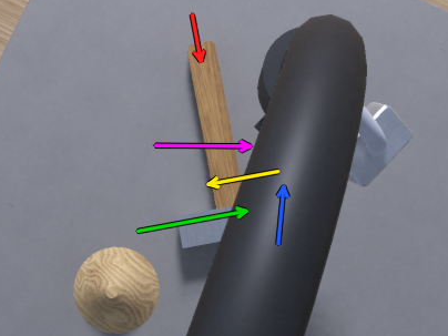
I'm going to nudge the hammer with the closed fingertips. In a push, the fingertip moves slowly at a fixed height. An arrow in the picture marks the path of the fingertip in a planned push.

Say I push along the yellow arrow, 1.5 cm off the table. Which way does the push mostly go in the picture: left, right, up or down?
left

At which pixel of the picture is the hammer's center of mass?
(228, 215)

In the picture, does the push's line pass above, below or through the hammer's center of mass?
Above it

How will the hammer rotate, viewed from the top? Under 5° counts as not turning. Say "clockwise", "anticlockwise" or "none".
anticlockwise
